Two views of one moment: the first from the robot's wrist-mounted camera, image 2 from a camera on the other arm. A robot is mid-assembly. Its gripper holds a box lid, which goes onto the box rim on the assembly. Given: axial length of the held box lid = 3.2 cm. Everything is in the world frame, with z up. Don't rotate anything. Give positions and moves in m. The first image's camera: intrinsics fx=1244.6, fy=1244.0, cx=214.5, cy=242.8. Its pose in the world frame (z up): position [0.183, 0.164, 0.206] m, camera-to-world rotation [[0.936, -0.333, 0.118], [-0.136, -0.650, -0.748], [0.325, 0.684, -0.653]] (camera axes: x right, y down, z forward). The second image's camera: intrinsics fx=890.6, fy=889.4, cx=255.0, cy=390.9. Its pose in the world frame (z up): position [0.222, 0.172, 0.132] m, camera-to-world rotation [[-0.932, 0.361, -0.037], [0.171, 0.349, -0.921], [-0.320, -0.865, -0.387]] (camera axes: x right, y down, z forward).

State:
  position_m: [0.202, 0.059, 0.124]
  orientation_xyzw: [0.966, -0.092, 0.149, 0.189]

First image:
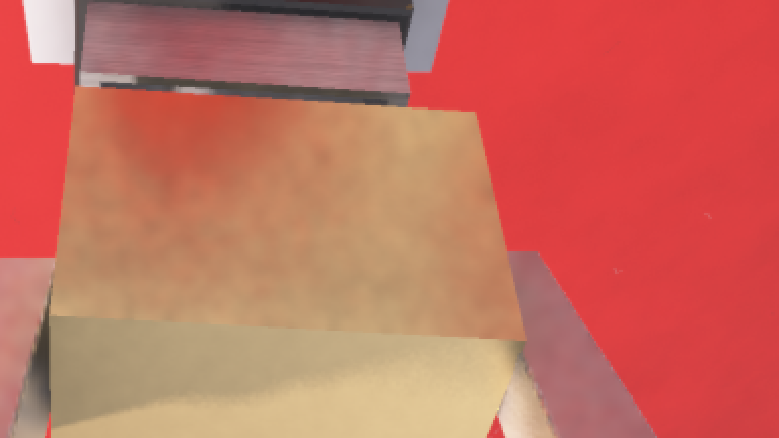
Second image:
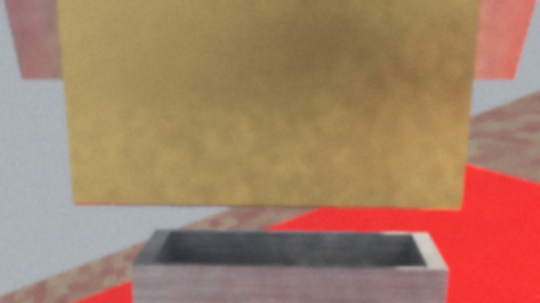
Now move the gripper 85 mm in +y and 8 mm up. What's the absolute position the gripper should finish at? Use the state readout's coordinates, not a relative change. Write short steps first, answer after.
Now at [0.202, 0.059, 0.124]
Move by [0.000, 0.085, 0.008]
x: 0.202 + 0.000 = 0.202
y: 0.059 + 0.085 = 0.144
z: 0.124 + 0.008 = 0.132
=> [0.202, 0.144, 0.132]
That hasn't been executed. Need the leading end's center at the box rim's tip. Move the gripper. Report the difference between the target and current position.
[0.000, -0.002, -0.009]
